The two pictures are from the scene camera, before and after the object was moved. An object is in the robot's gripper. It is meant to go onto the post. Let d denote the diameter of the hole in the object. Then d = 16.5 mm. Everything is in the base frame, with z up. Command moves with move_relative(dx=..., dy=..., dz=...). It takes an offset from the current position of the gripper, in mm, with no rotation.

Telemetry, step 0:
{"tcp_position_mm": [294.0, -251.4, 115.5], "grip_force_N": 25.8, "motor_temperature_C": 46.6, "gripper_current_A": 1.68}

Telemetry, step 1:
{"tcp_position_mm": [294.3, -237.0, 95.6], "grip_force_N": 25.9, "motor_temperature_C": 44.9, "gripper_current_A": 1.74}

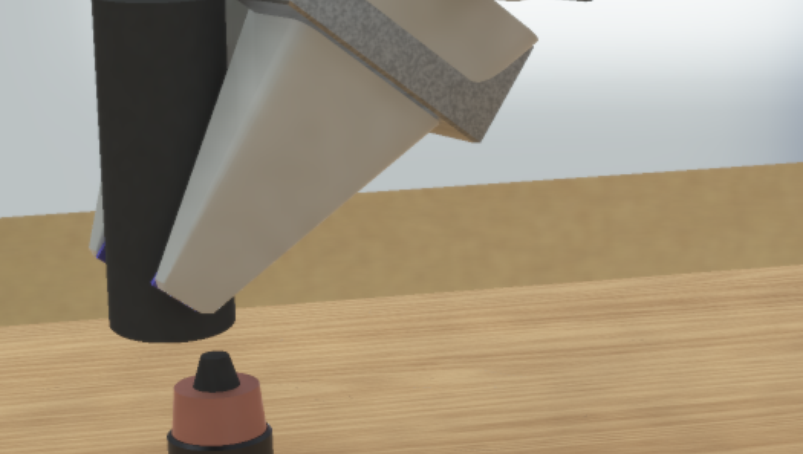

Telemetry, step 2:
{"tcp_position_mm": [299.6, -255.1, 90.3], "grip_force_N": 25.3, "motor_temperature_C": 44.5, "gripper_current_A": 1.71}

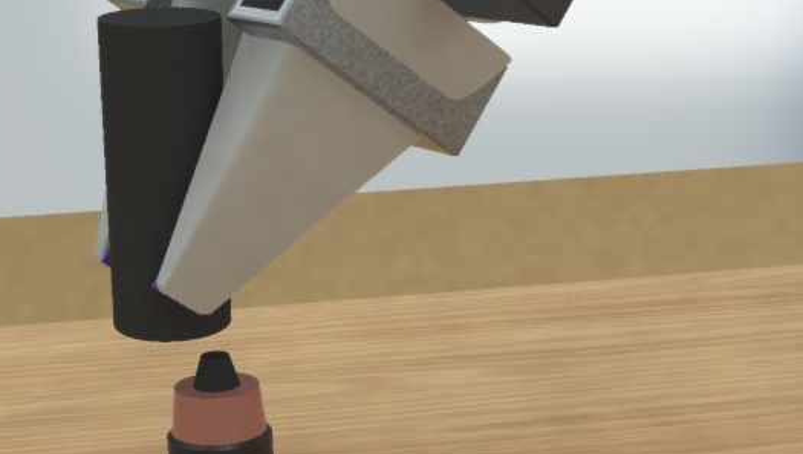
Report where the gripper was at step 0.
[294.0, -251.4, 115.5]
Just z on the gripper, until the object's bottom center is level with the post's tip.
move_relative(dx=0.0, dy=0.0, dz=-5.4)
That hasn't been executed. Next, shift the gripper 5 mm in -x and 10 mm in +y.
move_relative(dx=-5.0, dy=10.0, dz=0.0)
